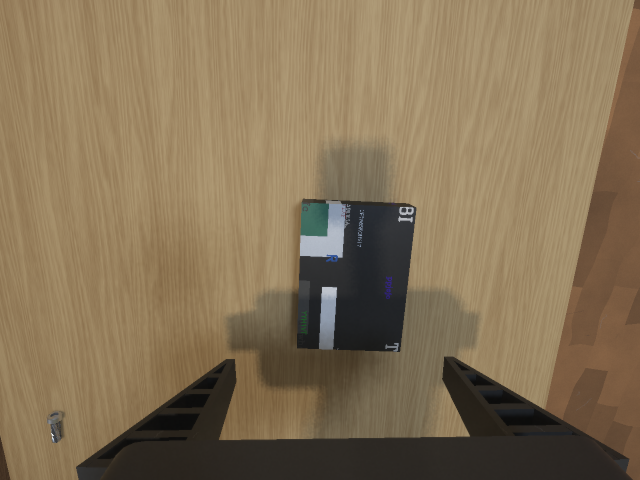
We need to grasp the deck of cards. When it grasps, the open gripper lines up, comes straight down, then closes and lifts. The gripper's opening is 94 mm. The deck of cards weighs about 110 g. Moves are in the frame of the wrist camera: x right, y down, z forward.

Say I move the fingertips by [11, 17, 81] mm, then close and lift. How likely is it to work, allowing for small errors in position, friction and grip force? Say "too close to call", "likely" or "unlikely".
too close to call

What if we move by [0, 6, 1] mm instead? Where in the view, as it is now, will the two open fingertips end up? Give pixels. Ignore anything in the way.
[236, 382] and [442, 379]

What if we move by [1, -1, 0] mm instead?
[238, 368] and [445, 365]
